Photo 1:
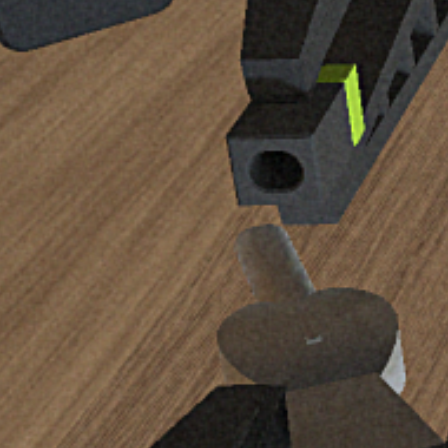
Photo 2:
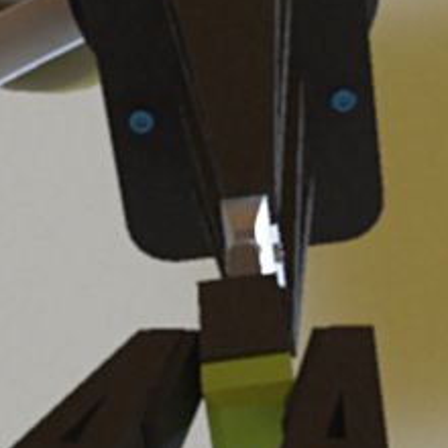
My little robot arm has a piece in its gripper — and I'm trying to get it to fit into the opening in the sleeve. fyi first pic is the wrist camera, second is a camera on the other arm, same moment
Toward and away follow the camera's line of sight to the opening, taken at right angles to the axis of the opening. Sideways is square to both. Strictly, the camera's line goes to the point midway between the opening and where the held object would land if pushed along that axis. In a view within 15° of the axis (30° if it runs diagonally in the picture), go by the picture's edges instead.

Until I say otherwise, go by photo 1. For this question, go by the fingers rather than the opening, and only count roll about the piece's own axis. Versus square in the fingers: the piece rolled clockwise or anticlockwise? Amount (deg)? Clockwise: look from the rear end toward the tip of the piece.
0 degrees

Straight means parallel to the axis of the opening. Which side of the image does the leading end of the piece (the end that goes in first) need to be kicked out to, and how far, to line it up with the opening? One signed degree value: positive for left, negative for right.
-20°

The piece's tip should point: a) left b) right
b
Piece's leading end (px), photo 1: (261, 243)
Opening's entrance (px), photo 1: (274, 171)
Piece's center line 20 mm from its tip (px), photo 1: (301, 330)
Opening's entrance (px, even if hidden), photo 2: (243, 315)
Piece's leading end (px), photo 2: (244, 265)
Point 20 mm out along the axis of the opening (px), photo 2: (234, 234)
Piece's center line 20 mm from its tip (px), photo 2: (249, 258)
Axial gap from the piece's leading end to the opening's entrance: 17.2 mm
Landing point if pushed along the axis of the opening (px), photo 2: (253, 336)
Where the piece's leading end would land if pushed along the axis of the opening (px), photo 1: (300, 176)
